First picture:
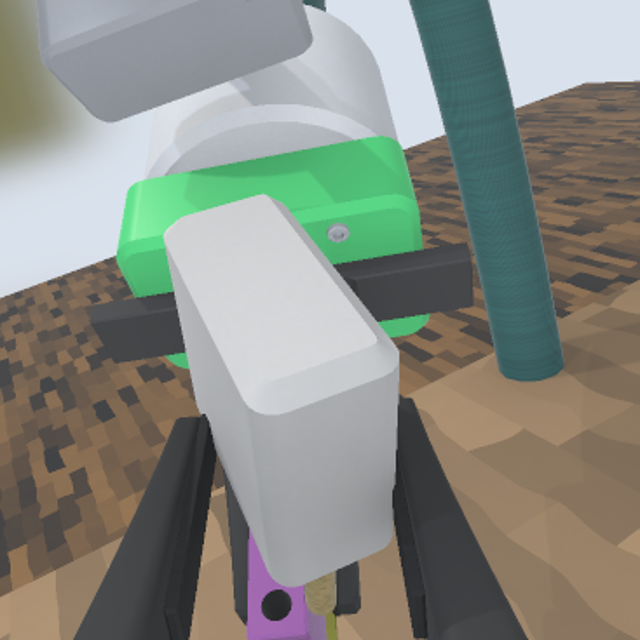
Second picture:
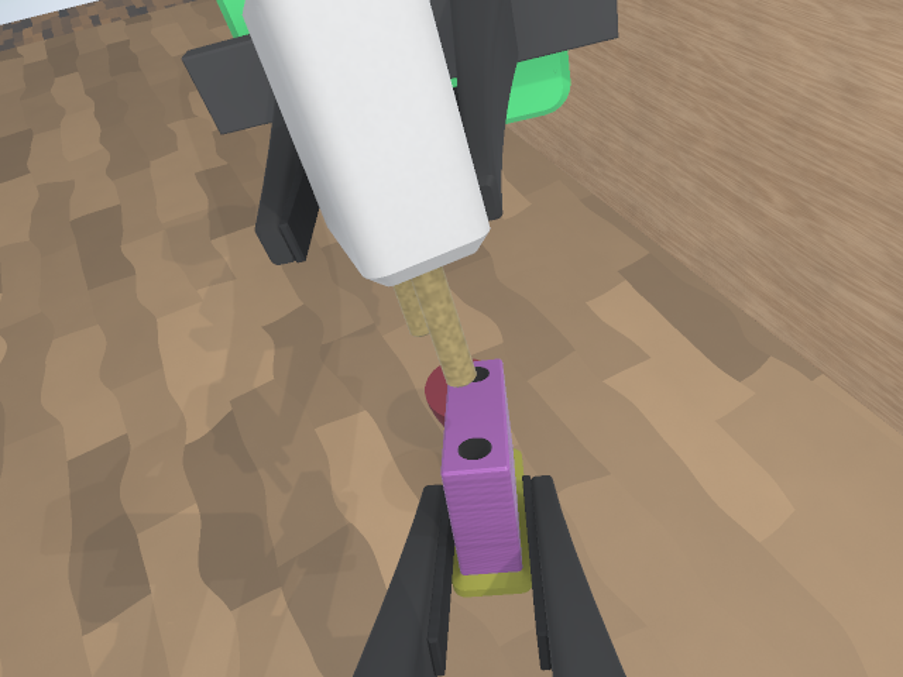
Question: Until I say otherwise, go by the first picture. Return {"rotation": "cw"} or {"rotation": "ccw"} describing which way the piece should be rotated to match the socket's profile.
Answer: {"rotation": "cw"}

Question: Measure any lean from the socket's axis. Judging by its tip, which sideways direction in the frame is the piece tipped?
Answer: Left

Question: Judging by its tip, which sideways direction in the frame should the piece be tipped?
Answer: Right

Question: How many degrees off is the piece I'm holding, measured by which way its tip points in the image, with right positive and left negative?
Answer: -8°

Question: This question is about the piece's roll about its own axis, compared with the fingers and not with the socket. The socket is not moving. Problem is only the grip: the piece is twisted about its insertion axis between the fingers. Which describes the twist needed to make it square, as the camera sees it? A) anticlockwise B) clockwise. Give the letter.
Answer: B

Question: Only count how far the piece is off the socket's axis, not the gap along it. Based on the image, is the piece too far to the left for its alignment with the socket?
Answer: No

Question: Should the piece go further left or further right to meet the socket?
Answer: left

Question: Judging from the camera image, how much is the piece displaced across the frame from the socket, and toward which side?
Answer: 2.7 mm toward the right

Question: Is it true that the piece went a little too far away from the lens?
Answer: No

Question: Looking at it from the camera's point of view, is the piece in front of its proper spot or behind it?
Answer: front
